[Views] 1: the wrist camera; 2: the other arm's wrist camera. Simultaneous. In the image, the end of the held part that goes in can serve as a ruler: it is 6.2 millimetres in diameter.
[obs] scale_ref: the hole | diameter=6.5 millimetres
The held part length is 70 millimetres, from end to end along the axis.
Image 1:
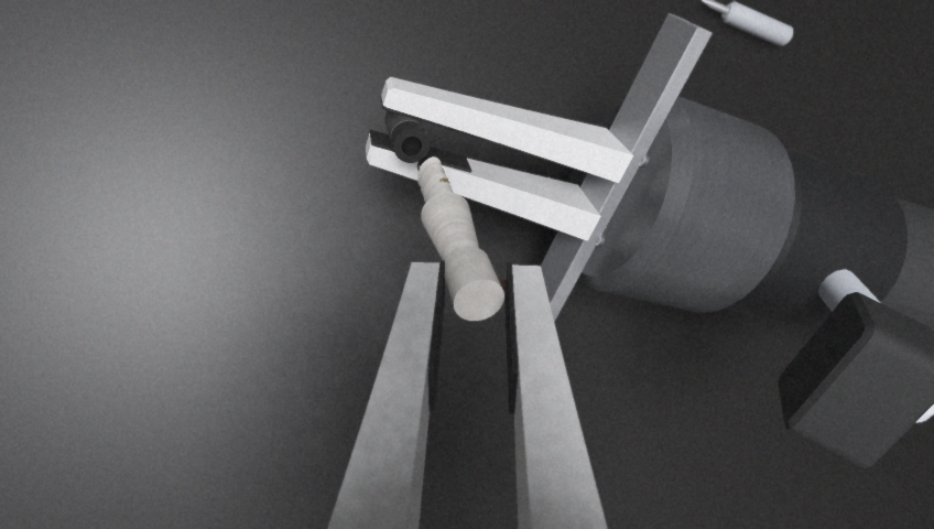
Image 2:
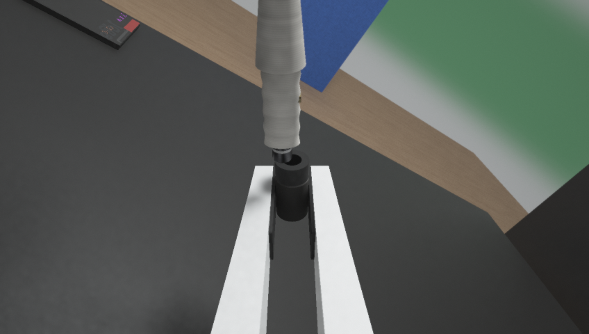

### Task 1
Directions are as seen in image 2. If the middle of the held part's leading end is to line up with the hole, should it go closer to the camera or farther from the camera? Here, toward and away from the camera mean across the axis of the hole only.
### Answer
farther
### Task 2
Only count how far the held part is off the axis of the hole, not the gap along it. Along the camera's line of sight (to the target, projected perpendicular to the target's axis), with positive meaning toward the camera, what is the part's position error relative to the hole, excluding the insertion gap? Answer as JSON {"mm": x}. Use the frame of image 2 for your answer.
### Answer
{"mm": 5.2}
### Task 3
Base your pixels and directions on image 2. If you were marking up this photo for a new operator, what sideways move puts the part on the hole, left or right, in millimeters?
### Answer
Right, 3.2 mm
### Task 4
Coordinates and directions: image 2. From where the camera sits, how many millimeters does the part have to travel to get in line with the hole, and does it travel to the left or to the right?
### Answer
3.2 mm, to the right
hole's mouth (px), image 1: [411, 146]
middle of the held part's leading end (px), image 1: [426, 165]
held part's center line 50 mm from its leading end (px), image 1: [460, 252]
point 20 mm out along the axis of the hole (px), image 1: [422, 174]
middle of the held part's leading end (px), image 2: [282, 157]
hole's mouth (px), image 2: [292, 159]
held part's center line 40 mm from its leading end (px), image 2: [279, 30]
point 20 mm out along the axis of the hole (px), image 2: [292, 106]
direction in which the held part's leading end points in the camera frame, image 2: [0.00, 0.81, 0.59]
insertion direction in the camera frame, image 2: [0.00, 0.80, 0.60]
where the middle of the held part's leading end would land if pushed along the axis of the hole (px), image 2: [282, 169]
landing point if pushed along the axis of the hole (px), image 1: [424, 158]
